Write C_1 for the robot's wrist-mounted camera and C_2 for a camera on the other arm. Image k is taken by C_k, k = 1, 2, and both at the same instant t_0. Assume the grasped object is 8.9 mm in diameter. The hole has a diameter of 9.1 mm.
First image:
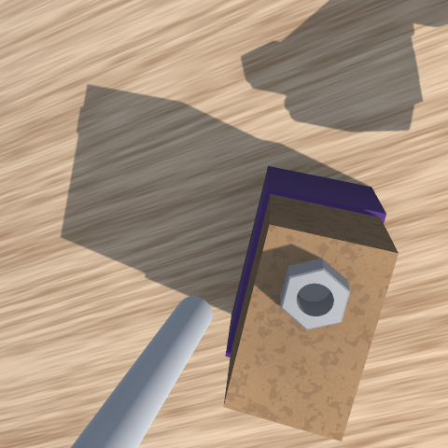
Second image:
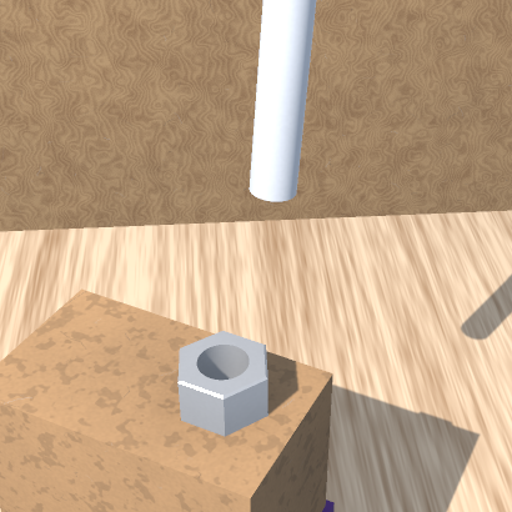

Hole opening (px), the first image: (315, 300)
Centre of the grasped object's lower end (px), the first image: (194, 313)
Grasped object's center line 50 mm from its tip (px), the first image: (144, 389)
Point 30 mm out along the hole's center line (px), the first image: (321, 344)
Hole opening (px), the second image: (223, 361)
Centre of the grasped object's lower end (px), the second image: (273, 190)
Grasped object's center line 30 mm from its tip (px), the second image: (286, 36)
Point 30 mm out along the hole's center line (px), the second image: (217, 220)
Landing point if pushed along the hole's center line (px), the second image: (272, 267)
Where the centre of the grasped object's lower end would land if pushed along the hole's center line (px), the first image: (200, 289)
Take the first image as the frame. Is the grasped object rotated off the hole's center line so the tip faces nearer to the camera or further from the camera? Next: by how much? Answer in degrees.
Further, 2.6°
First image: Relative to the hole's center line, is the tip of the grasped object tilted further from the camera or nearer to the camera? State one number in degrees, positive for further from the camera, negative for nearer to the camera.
2.6
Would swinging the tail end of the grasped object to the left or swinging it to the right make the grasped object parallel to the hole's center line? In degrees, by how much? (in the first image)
Right, 5.8°
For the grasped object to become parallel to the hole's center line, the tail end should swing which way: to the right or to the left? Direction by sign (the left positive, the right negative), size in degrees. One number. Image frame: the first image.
-5.8
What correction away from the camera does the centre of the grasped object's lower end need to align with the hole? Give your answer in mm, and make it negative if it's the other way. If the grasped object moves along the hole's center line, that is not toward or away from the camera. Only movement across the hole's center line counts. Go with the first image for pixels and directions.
-0.4
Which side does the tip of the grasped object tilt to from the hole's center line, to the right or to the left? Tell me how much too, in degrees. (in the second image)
Left, 4.4°
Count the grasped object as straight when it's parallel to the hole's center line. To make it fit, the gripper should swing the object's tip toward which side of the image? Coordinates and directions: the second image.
Right
